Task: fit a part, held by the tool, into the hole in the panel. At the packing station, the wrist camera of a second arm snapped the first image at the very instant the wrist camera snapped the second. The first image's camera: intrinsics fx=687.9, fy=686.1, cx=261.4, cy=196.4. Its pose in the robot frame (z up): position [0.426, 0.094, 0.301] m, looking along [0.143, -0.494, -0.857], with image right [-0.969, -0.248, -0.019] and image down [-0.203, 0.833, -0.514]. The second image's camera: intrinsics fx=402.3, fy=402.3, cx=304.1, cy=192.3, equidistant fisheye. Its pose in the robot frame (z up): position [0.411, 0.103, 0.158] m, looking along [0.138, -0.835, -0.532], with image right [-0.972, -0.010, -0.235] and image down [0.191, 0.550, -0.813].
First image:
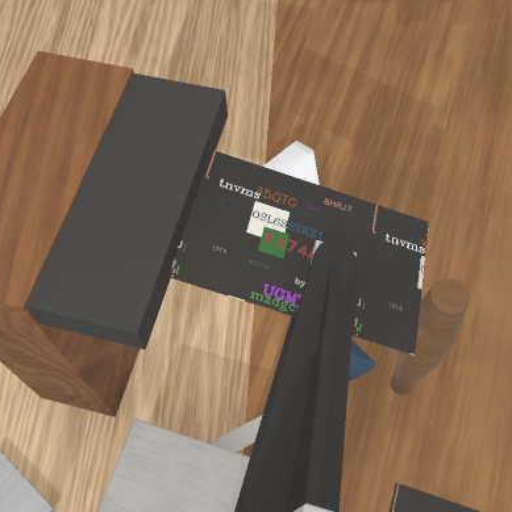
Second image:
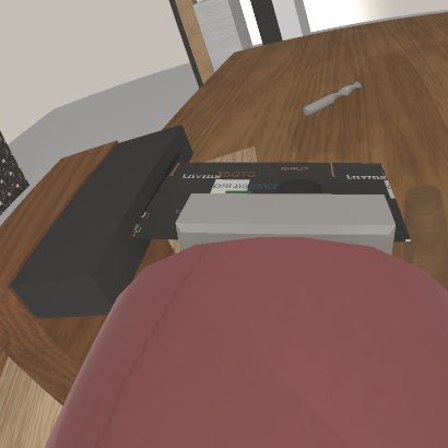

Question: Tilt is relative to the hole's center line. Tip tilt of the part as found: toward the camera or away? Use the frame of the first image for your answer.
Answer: As found, the tip is tilted 13° toward the camera.
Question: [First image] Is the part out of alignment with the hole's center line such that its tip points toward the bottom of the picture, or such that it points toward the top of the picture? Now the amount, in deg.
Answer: up, 6 degrees
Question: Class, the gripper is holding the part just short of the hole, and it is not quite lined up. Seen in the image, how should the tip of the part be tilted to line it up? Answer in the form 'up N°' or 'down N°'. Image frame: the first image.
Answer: down 6°
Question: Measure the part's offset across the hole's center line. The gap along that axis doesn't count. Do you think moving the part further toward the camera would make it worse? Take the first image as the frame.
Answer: Yes
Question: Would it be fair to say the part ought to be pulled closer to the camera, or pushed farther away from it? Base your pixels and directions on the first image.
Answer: pushed
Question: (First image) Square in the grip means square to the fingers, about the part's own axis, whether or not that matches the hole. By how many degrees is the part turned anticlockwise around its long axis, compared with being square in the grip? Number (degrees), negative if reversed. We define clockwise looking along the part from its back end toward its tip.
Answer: 2
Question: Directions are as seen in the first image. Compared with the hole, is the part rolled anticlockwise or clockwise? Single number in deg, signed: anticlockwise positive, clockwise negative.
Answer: -5
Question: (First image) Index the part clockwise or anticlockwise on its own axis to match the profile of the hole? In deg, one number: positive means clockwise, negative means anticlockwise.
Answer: -5
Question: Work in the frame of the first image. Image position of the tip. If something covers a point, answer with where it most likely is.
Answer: [190, 209]
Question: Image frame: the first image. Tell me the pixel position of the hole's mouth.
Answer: [195, 188]
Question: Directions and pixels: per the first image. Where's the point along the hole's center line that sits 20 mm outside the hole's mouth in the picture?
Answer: [250, 199]
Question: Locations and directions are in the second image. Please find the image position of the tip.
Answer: [155, 194]
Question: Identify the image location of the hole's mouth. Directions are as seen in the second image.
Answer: [161, 183]
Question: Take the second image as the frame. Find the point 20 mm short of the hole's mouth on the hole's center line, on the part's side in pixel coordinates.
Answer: [208, 172]
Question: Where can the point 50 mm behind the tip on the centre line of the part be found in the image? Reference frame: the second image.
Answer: [292, 195]
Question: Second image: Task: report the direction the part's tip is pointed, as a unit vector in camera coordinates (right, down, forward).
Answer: [-1.00, -0.01, 0.00]
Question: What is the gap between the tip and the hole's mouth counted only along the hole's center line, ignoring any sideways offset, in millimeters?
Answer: 1.0 mm
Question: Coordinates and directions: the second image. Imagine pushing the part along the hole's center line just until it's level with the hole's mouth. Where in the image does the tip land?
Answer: [153, 195]
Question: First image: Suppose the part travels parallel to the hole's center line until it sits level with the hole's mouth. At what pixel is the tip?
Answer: [188, 208]
